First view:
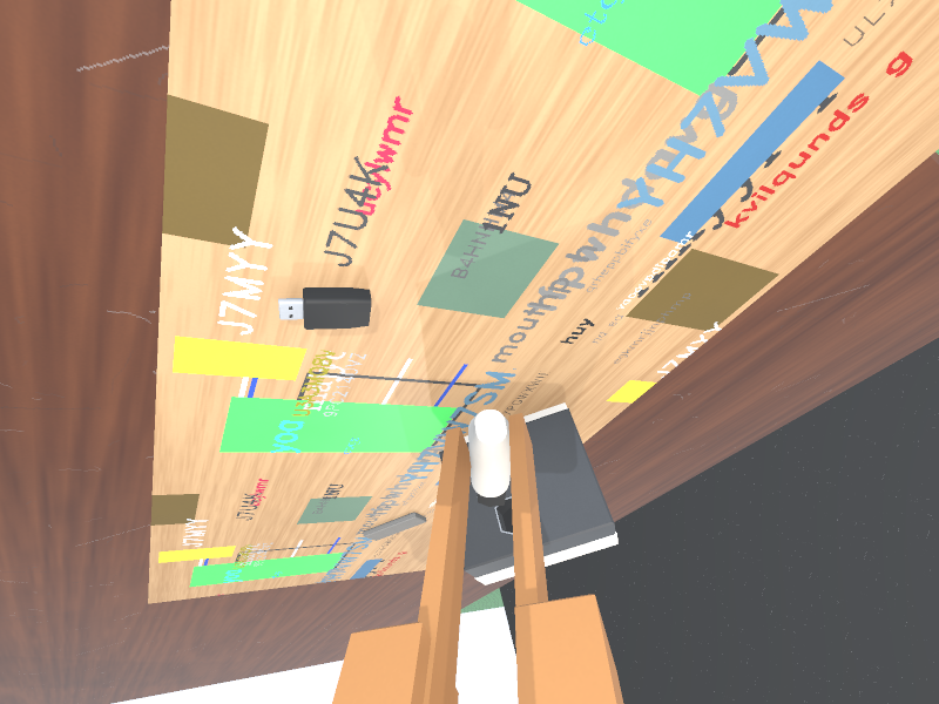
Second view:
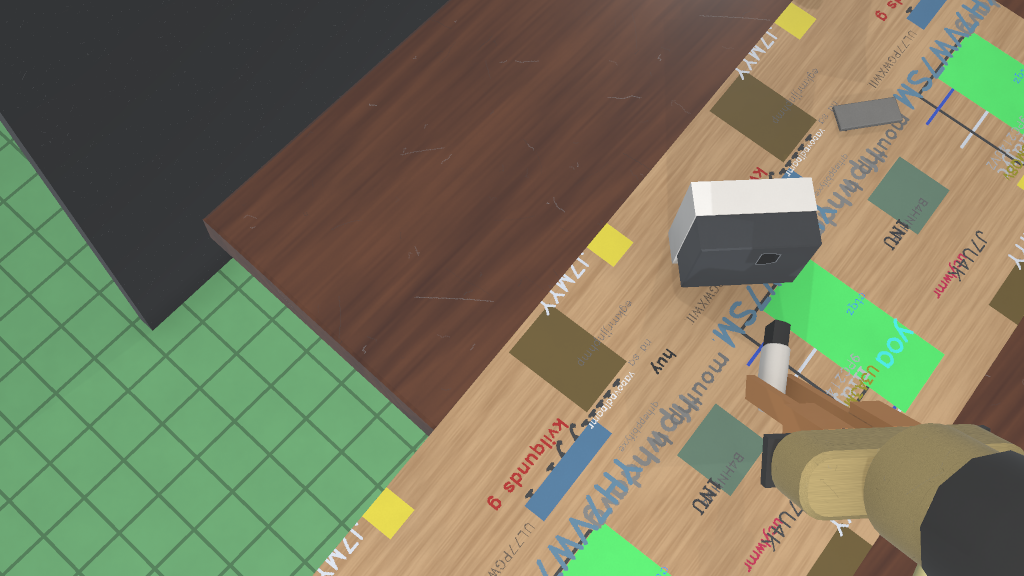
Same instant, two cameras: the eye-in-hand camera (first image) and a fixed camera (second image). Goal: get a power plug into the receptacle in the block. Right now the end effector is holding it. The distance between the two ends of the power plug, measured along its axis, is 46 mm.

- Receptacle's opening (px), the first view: (510, 515)
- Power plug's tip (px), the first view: (489, 488)
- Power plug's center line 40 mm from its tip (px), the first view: (490, 436)
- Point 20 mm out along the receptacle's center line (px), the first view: (500, 502)
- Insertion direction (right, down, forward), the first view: [0.26, 0.51, 0.82]
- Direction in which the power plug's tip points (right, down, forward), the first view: [0.02, 0.61, 0.79]
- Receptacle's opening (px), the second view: (768, 258)
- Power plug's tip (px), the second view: (778, 324)
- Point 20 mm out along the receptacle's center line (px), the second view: (774, 294)
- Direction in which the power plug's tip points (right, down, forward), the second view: [0.19, -0.93, 0.33]
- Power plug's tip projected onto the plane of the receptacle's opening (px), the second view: (768, 259)
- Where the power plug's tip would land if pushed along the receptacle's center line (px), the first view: (509, 514)
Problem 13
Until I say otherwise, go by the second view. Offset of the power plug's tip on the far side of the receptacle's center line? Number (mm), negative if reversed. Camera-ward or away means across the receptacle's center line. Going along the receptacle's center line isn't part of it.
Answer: 1
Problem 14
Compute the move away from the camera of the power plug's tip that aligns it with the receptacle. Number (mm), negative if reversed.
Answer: -1
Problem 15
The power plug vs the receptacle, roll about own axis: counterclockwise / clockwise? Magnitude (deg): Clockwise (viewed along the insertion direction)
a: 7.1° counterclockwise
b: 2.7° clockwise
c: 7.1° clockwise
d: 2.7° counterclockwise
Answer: c
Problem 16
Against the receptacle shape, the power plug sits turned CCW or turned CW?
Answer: CW
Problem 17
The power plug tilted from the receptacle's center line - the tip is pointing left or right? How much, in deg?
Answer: Right, 14.7°
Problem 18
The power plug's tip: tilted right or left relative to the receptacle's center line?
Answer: Right
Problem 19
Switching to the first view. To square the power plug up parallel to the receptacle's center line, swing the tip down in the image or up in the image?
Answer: Up
